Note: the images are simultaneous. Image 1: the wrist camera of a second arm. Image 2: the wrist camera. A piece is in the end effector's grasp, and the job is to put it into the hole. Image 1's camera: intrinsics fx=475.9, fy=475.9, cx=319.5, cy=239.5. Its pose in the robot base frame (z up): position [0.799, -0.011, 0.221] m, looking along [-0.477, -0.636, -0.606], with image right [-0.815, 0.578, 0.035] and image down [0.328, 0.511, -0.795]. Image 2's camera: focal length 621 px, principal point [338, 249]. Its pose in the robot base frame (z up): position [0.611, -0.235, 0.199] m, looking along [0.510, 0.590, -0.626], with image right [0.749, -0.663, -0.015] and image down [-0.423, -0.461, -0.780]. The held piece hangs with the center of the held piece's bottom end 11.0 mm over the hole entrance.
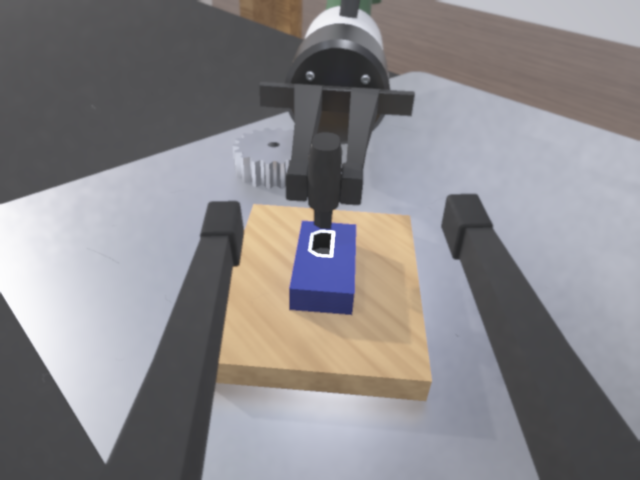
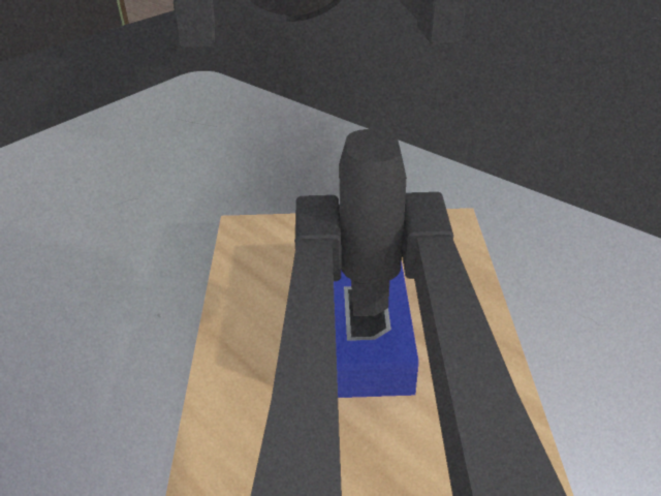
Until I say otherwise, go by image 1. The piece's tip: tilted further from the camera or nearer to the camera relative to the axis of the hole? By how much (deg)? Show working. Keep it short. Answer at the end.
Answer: Tip at [323, 217]
30 mm back along its center line: [325, 161]
If it were straight, that would be at [326, 159]
The difference has a component of 1.8 px nearer to the camera
At about 1.12 px/mm, that's 1.8 / 1.12 = 1.6 mm
Its top leans asin(1.6 / 30) = 3° that way, so its tip points further from the camera
=> further, 3°
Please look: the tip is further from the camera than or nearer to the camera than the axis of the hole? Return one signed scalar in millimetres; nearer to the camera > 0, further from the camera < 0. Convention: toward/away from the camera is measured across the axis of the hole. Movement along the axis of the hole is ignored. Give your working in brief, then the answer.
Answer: Image 1: tip at [323, 217], hole at [321, 243]
Image 2: tip at [368, 293], hole at [367, 311]
Let g be the gap along the axis, d the offset away from image 1's camera, and s the offset to the right in image 1
s ≈ 0.2 mm
In image 1 it looks 11.7 mm out along the axis: 0.79 g + 0.61 d = 11.7
In image 2 it looks 4.5 mm out along the axis: 0.71 g - 0.69 d - 0.09 s = 4.5
Solving: g = 11.1 mm, d = 4.8 mm
=> -4.8
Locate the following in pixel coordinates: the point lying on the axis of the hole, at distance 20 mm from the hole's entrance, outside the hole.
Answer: [323, 207]
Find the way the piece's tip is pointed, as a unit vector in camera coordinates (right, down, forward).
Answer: [-0.02, 0.76, 0.65]
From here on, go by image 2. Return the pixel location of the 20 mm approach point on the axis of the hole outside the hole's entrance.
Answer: [368, 252]
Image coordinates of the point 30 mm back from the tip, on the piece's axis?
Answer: [371, 185]
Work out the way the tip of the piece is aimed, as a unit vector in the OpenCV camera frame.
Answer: [0.01, 0.81, 0.58]
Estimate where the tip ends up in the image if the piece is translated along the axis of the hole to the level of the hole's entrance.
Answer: [368, 325]
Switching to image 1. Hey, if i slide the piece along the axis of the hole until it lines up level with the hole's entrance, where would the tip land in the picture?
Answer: [322, 236]
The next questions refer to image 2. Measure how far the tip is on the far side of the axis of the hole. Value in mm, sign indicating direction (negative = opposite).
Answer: -4.8
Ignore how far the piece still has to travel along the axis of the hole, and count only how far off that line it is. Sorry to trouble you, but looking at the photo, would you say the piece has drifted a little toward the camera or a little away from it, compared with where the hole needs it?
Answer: toward
